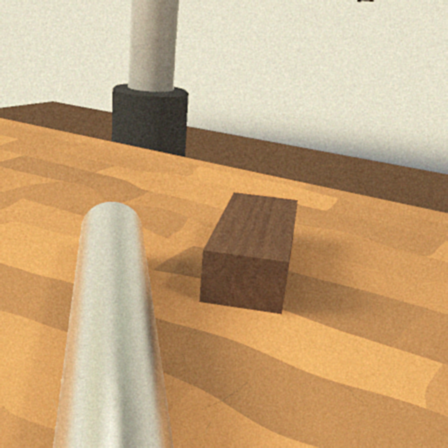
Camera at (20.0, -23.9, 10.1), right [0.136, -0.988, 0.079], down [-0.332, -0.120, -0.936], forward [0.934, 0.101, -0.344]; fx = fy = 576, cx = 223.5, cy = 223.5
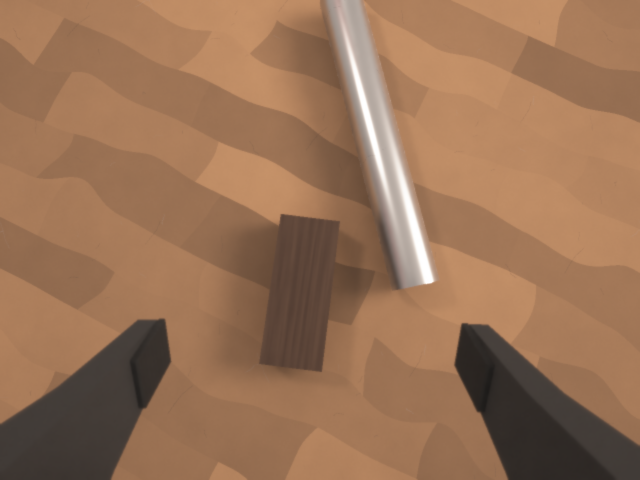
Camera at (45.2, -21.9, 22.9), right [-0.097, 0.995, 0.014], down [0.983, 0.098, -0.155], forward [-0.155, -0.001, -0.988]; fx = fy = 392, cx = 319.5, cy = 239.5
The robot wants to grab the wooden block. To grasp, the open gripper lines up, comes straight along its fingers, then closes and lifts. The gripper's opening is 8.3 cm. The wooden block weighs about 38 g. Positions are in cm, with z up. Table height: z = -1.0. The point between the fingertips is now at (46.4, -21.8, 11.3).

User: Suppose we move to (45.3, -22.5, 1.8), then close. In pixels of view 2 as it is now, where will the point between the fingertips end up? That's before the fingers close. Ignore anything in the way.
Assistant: (303, 302)

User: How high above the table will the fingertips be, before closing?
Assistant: 2.8 cm

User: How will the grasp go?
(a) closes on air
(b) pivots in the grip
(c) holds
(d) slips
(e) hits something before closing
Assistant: a

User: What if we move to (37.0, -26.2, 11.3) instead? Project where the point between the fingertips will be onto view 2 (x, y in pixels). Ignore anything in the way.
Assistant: (205, 33)

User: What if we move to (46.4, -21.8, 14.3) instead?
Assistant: (313, 356)
